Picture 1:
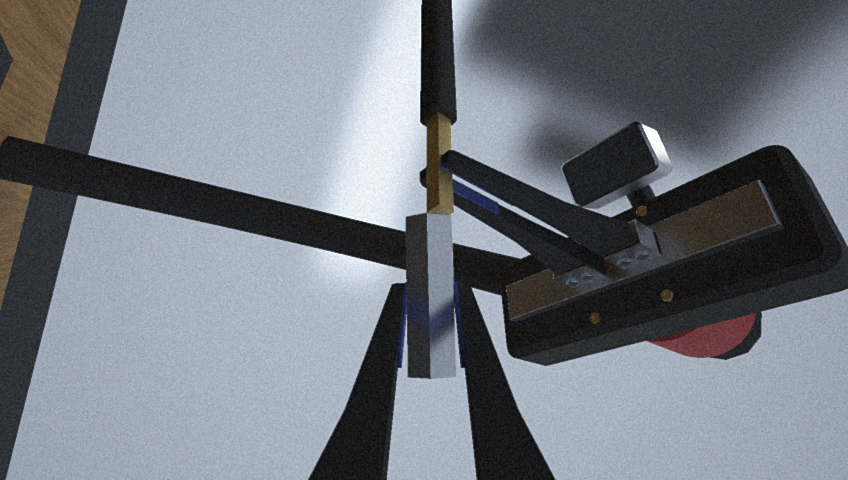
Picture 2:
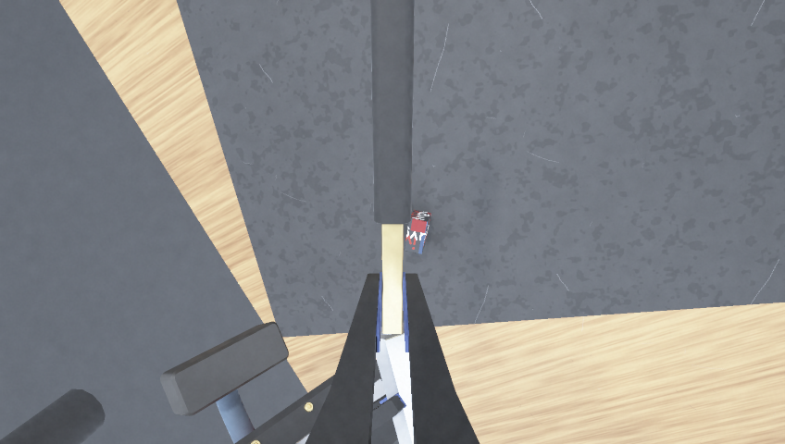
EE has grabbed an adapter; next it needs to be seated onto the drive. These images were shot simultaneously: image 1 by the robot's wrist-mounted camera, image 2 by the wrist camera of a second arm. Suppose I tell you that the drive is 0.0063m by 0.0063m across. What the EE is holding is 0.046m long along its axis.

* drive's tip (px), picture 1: [440, 212]
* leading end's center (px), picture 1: [429, 218]
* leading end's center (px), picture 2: [391, 330]
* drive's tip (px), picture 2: [392, 328]
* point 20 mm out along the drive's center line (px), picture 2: [392, 376]
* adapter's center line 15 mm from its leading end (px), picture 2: [402, 370]
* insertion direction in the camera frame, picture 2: [0.00, -0.93, -0.36]
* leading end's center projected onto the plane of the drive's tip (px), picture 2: [391, 319]
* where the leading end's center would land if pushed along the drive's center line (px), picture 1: [428, 206]

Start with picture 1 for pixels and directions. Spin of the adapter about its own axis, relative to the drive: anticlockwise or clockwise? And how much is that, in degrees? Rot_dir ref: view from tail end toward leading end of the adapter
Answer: anticlockwise, 16 degrees

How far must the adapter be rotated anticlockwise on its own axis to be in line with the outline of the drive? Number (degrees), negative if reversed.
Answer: -16

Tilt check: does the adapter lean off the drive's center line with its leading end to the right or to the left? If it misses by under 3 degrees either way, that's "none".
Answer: none

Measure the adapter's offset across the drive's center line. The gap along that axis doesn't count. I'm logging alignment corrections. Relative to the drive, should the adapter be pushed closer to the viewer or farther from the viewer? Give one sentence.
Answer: It should be pushed farther from the viewer.

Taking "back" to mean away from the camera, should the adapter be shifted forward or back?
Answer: back

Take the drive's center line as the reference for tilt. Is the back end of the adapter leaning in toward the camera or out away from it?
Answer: away

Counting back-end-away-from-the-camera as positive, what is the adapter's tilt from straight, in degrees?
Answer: 20 degrees

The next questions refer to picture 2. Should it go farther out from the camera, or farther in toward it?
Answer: Farther in toward the camera, 4.8 mm.

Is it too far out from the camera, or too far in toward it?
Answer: Too far out from the camera, 4.8 mm.
